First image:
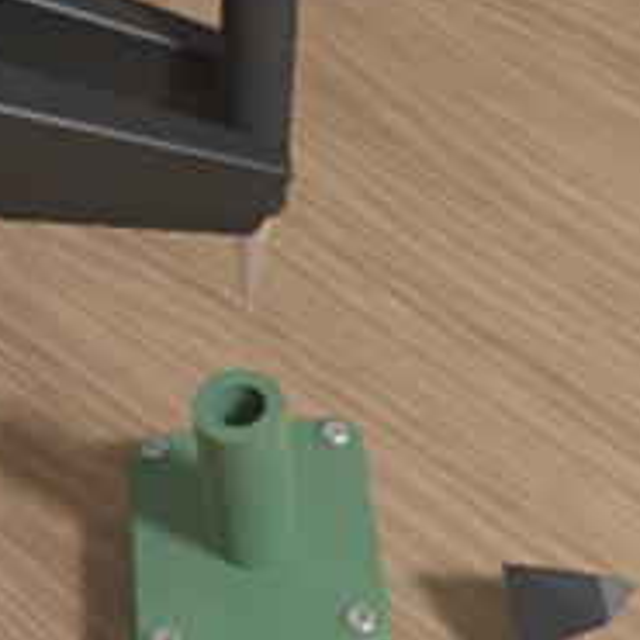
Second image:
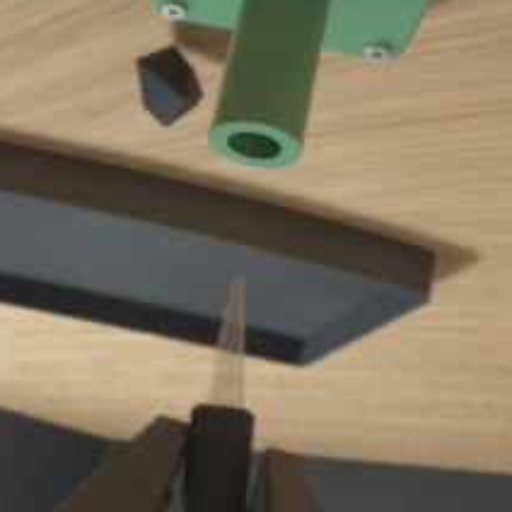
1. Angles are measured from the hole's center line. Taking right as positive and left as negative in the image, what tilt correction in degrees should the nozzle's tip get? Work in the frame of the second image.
4°
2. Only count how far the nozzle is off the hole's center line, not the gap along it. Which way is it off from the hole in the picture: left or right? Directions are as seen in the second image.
Right
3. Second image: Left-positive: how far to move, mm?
2 mm
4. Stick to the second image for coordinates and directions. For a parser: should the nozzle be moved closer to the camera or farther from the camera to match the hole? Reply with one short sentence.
It should be moved closer to the camera.
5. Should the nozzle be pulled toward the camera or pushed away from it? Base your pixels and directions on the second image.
pulled
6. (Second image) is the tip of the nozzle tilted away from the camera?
no
